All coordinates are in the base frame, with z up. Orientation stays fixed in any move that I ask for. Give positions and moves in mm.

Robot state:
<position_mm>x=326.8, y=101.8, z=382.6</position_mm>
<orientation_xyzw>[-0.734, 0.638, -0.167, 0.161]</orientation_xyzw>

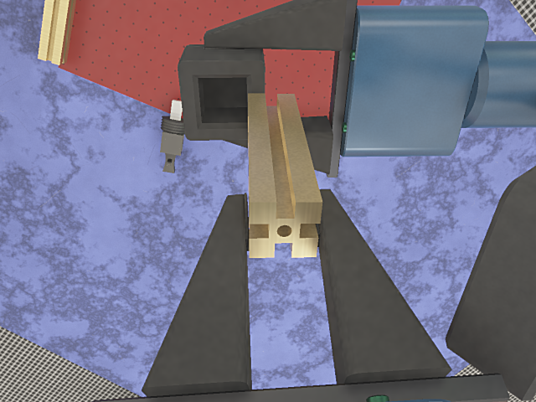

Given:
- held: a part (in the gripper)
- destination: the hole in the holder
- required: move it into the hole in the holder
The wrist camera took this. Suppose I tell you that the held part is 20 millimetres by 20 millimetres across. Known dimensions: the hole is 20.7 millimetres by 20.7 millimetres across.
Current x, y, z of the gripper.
x=326.8, y=101.8, z=382.6
